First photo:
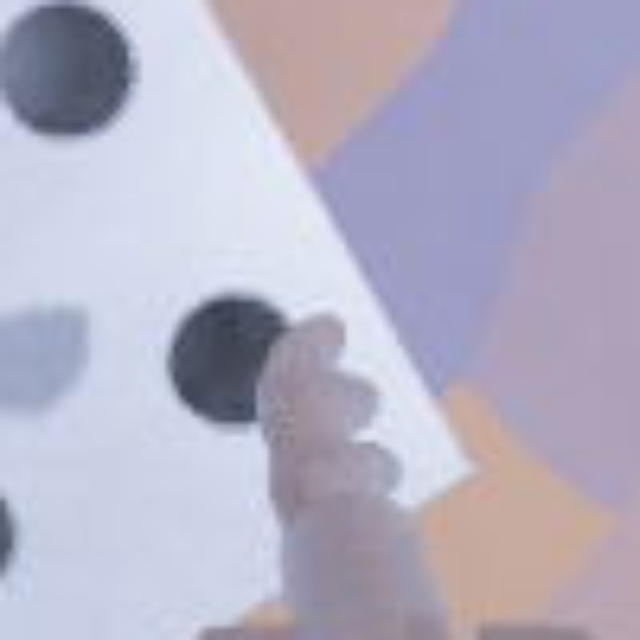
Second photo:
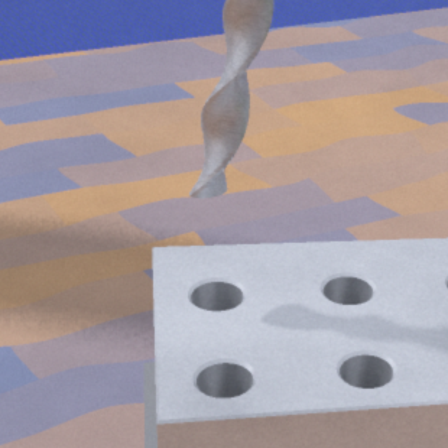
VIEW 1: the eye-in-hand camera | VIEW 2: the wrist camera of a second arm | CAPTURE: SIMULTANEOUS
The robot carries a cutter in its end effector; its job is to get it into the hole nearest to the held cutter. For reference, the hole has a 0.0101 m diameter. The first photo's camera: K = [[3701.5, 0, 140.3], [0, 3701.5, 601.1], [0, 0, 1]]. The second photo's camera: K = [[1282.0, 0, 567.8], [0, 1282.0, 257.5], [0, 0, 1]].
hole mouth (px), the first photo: (235, 362)
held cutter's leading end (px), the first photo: (309, 366)
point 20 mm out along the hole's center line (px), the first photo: (289, 393)
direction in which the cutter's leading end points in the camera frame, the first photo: [0.00, -0.26, 0.97]
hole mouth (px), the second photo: (217, 294)
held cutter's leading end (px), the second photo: (208, 191)
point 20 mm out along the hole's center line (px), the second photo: (216, 208)
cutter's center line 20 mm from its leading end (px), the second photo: (229, 98)
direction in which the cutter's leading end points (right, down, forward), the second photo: [-0.32, 0.80, 0.50]
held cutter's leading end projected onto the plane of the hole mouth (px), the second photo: (209, 300)
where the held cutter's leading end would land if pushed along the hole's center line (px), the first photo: (239, 329)
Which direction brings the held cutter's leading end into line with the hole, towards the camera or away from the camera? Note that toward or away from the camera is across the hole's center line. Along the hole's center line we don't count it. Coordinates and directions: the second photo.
away
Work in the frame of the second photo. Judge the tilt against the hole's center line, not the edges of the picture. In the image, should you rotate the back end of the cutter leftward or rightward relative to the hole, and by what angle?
Leftward, 11°
